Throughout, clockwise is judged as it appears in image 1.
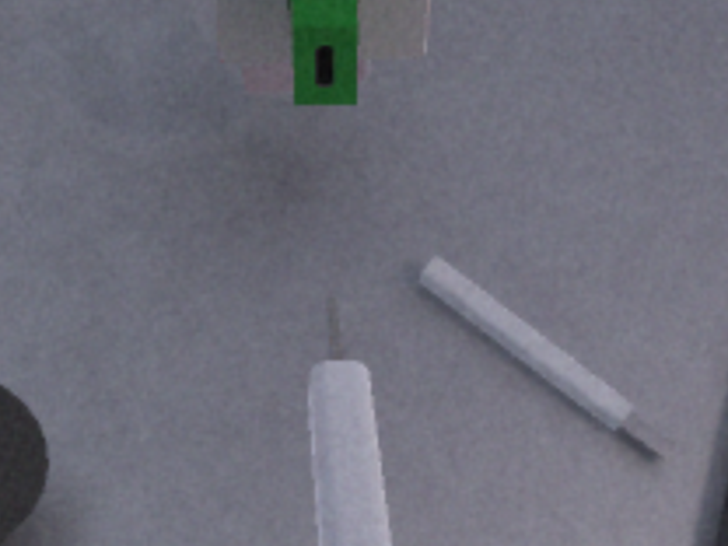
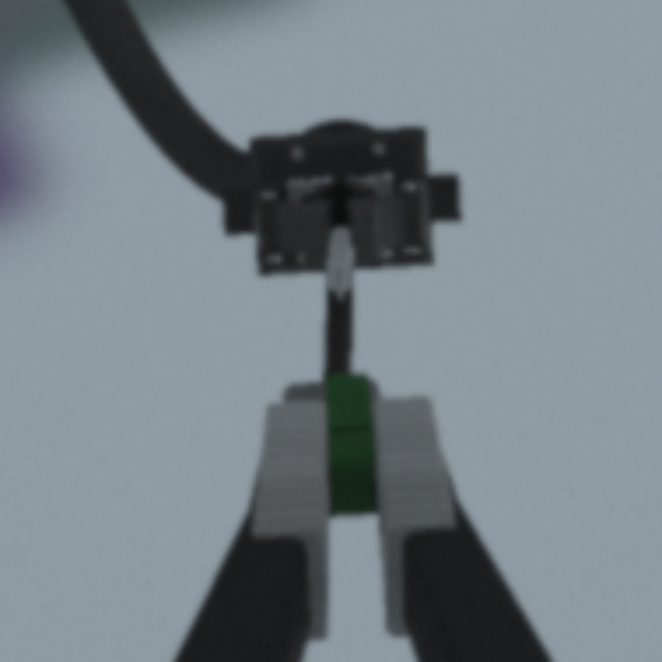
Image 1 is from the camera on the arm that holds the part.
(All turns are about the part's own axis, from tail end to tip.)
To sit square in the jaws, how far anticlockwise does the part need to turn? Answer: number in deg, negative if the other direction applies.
1

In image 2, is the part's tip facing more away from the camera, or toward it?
toward
